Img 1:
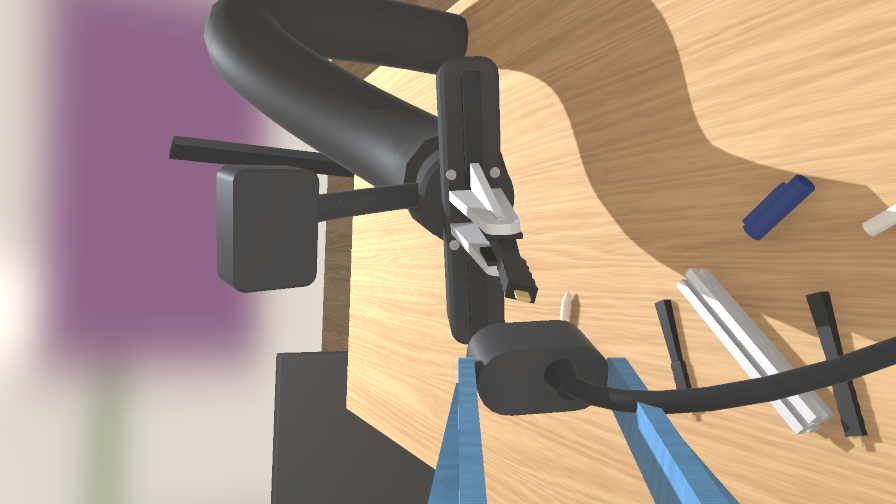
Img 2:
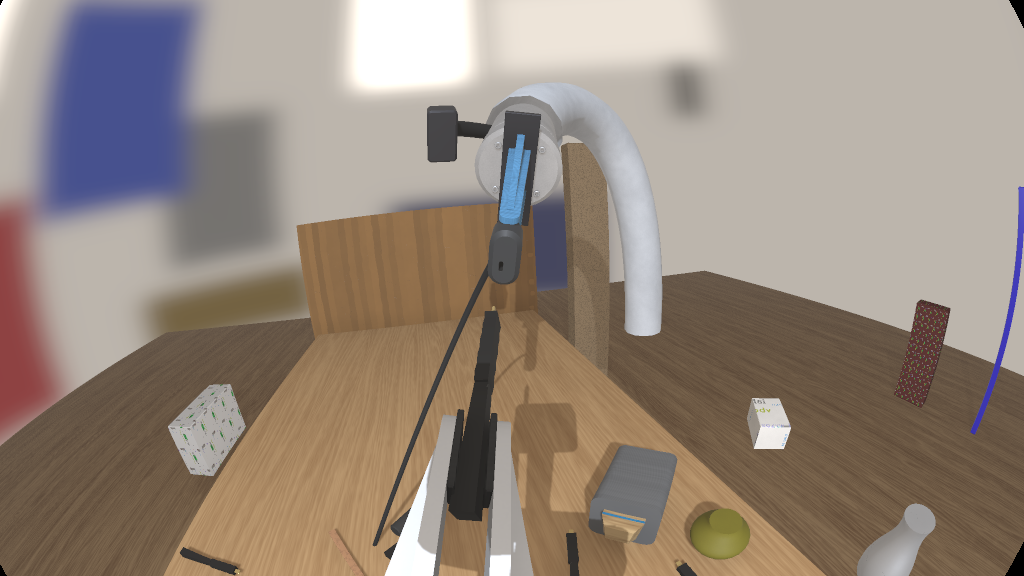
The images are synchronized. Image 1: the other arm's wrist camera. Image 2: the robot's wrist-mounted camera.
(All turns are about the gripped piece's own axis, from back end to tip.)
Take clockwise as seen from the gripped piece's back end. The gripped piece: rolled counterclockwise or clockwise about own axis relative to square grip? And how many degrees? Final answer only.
Counterclockwise, 15°
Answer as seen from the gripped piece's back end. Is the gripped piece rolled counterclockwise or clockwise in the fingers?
Counterclockwise
